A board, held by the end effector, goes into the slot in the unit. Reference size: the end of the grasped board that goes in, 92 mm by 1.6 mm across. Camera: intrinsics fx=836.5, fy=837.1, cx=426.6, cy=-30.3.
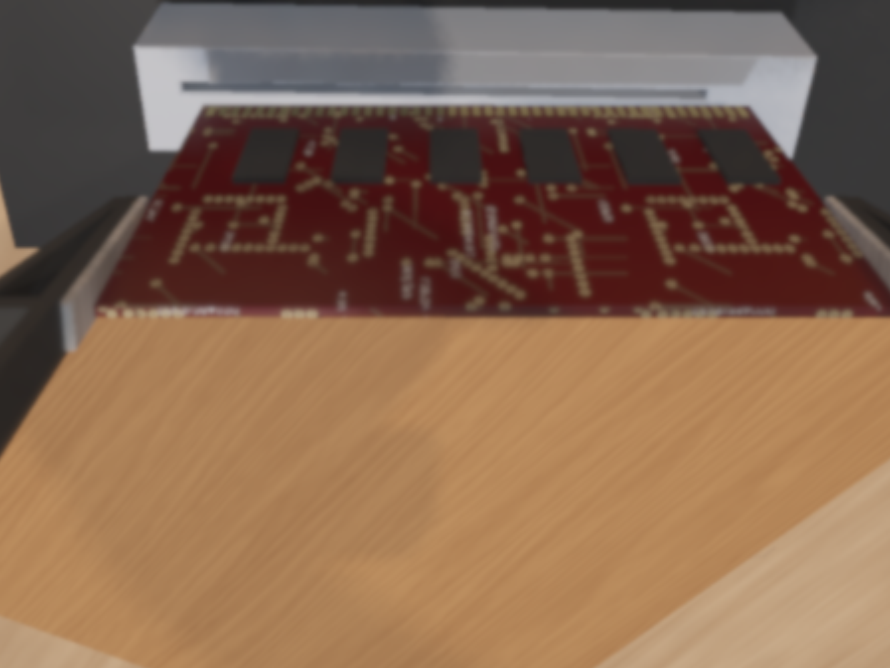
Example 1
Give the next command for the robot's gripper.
Tilt the board's back end 6 degrees to the far side, pivoting on its leading end. Move the board 5.2 mm left. Then slide it straight in.
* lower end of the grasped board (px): [475, 108]
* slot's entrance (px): [444, 91]
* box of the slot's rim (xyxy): [191, 83, 697, 100]
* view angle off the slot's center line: 33 degrees
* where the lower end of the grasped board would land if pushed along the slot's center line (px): [473, 89]
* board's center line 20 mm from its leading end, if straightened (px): [482, 186]
